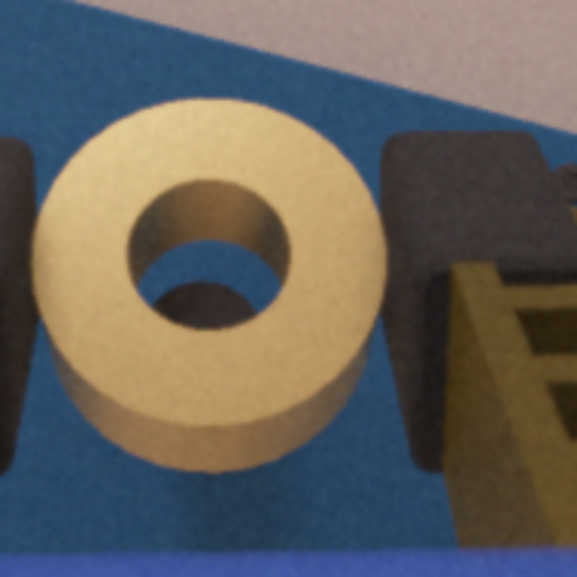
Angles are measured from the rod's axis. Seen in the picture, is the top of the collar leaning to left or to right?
right
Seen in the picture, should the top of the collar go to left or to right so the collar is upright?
left
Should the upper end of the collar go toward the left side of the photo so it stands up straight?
Yes
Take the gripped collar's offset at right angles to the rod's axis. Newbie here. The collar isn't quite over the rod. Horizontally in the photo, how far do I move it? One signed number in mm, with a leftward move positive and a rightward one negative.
+1.4 mm
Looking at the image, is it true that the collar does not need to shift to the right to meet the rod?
Yes
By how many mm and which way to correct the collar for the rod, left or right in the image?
1.4 mm left
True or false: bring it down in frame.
True
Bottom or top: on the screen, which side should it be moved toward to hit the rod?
bottom
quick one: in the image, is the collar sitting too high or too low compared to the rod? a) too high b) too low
a
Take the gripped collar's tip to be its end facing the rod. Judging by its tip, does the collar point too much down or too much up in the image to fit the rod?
down
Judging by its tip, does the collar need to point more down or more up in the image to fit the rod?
up
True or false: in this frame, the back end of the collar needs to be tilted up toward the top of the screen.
False
